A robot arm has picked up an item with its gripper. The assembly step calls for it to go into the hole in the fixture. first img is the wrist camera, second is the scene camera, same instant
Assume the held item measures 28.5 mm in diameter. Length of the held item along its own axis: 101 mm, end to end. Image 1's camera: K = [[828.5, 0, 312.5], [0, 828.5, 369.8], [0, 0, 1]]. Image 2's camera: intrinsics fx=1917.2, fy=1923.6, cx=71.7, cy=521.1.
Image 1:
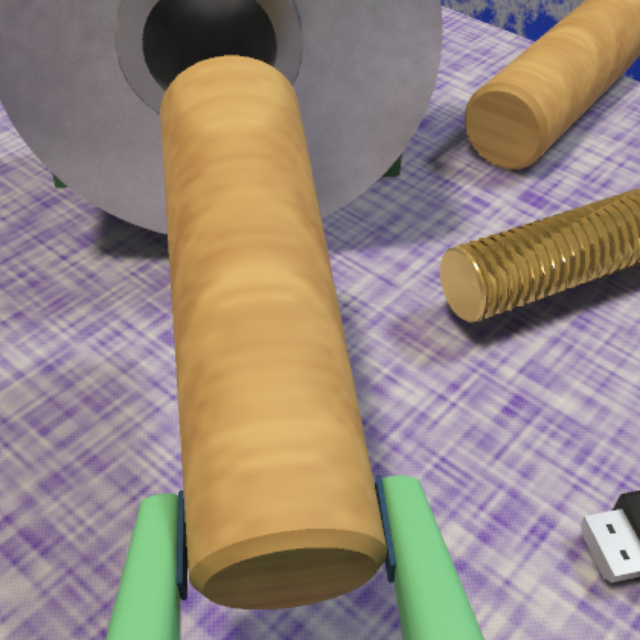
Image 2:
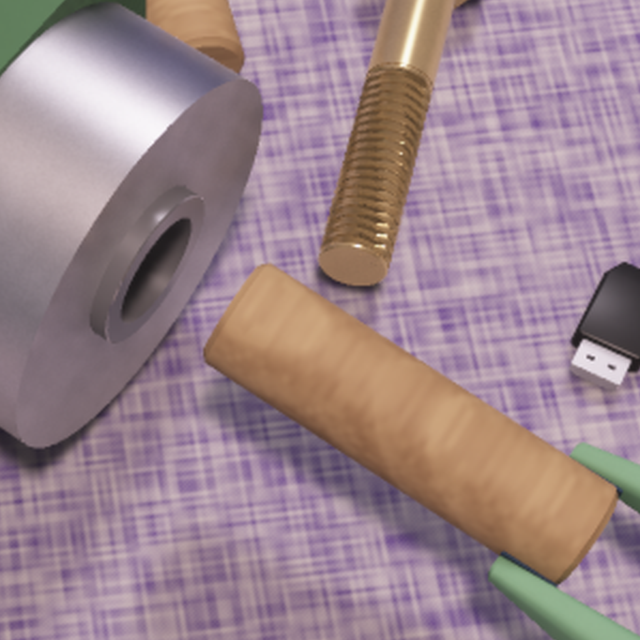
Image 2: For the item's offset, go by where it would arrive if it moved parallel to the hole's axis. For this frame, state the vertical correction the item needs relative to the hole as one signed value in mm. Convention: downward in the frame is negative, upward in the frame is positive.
-1.8 mm
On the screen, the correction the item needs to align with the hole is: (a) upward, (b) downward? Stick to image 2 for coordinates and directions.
(b) downward
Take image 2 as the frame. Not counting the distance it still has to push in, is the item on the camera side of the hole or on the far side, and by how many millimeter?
On the far side, 4.6 mm.
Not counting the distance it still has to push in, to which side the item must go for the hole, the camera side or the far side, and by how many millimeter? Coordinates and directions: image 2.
To the camera side, 4.6 mm.
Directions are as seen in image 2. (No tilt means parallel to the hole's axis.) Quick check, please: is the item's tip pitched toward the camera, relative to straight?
Yes
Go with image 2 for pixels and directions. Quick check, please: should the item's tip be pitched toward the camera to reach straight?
No
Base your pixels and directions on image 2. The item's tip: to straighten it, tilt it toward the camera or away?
Away, by 9°.
